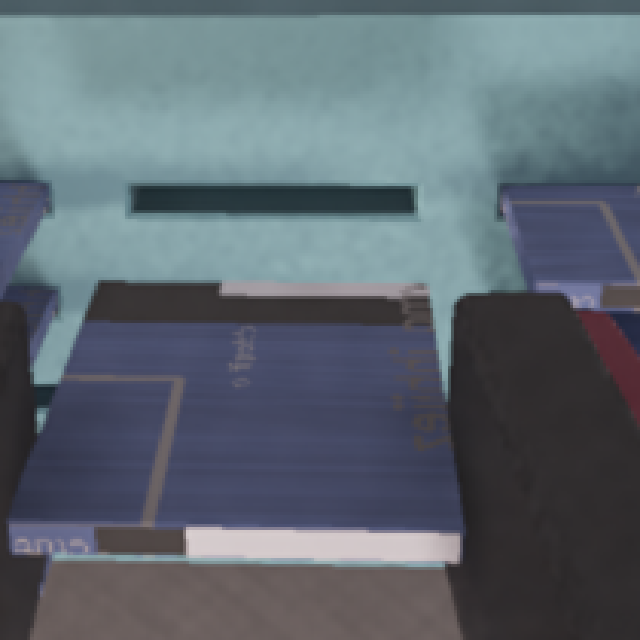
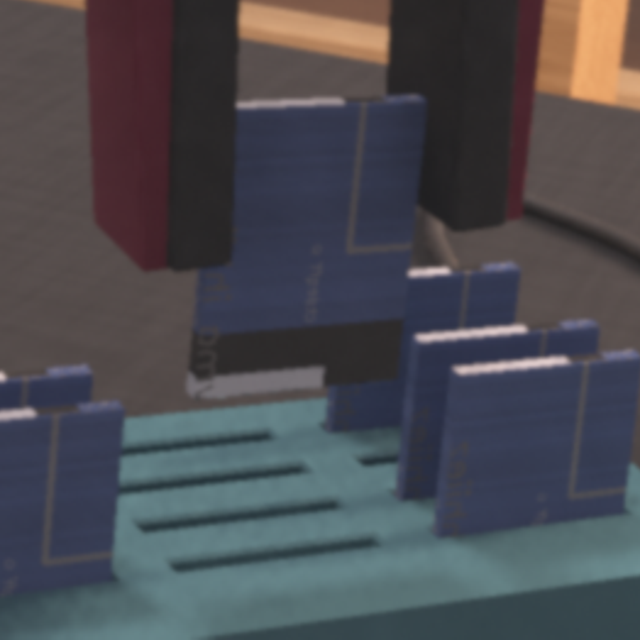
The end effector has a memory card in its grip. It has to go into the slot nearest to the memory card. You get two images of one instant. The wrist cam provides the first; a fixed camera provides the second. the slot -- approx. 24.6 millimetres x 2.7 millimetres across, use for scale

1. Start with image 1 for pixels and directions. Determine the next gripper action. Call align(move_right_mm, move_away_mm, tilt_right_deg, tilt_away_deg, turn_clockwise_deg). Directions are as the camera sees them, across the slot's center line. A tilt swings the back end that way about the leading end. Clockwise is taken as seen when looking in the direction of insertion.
align(0.0, -0.1, 0, 0, 0)
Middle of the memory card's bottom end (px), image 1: (262, 294)
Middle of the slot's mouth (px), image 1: (272, 201)
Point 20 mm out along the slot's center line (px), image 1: (262, 297)
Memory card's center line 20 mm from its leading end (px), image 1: (246, 430)
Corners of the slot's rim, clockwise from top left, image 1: (128, 185), (418, 187), (416, 217), (130, 215)
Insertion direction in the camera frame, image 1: [0.06, -0.47, 0.88]
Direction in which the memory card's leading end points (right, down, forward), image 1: [0.06, -0.47, 0.88]
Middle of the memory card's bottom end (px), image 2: (293, 386)
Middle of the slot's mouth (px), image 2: (277, 552)
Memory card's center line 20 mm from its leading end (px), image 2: (311, 210)
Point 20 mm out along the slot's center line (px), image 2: (294, 380)
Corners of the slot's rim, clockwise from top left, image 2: (168, 560), (373, 533), (383, 544), (177, 571)
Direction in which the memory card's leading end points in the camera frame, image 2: [-0.10, 0.97, 0.21]
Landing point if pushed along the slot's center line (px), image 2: (277, 551)
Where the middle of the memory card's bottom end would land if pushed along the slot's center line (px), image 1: (272, 202)
